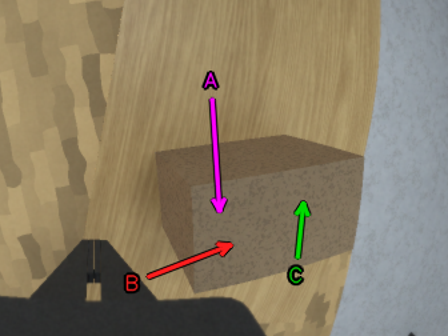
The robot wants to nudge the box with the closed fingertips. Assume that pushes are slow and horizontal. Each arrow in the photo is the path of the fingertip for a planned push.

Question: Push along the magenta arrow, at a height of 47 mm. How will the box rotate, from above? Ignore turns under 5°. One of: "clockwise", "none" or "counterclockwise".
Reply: counterclockwise
